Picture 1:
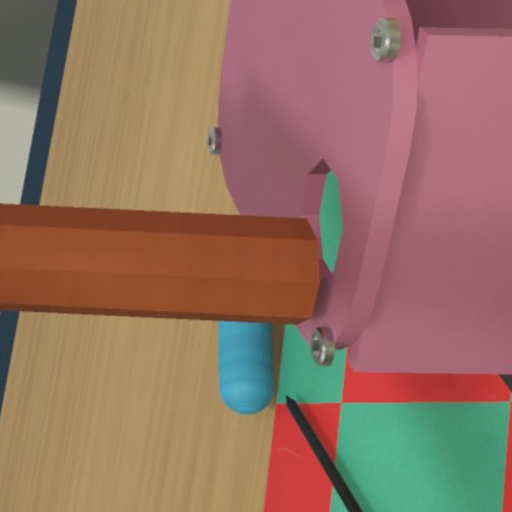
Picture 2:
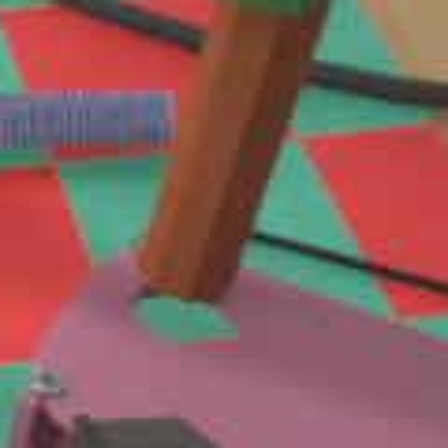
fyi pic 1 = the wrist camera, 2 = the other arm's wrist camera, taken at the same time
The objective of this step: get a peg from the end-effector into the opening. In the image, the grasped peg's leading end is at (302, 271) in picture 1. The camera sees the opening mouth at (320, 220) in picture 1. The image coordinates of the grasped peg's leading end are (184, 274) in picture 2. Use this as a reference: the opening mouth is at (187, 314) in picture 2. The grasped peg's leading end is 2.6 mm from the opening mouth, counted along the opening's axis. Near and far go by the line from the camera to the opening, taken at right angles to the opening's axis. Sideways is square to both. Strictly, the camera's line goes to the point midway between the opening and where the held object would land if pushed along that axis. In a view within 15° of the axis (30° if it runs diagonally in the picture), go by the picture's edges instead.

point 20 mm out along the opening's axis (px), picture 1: (187, 218)
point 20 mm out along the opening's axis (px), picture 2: (219, 214)
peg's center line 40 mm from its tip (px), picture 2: (252, 69)
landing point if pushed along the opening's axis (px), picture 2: (181, 286)
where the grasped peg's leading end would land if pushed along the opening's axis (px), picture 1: (319, 272)

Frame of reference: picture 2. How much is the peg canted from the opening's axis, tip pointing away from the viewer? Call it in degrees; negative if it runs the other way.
2

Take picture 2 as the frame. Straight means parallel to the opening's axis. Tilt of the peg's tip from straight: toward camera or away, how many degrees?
Away, 2°

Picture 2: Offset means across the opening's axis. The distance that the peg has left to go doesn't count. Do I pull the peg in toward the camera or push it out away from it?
Pull it in toward the camera, 7.4 mm.

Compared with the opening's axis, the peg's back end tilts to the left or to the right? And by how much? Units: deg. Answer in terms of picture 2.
right, 1 degree
